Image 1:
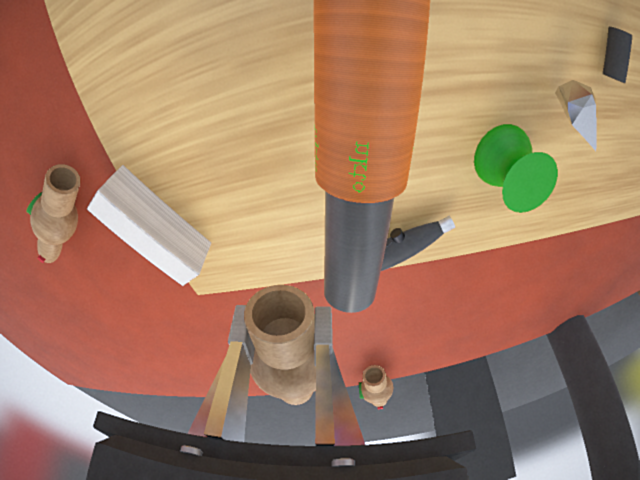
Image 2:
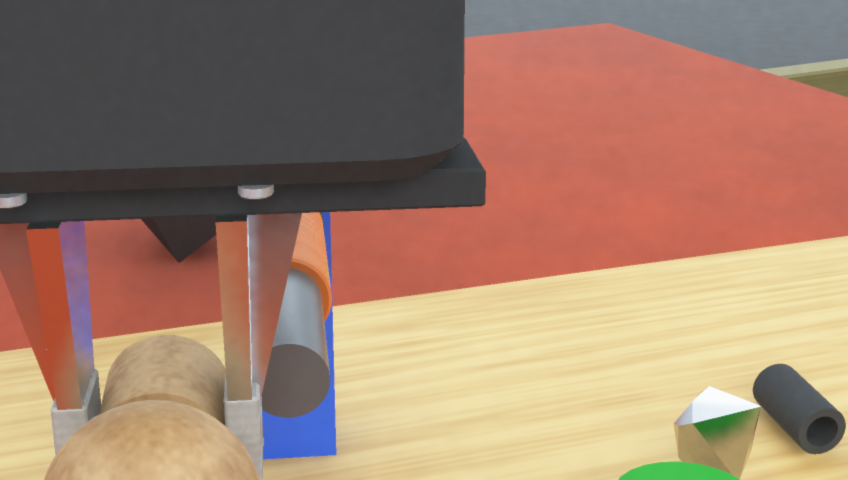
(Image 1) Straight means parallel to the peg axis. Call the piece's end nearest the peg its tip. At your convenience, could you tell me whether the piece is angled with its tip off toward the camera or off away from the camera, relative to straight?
Toward

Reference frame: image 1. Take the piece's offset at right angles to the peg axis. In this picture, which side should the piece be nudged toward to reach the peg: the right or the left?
It should be nudged toward the right.

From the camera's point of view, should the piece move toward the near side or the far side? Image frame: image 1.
Toward the far side.
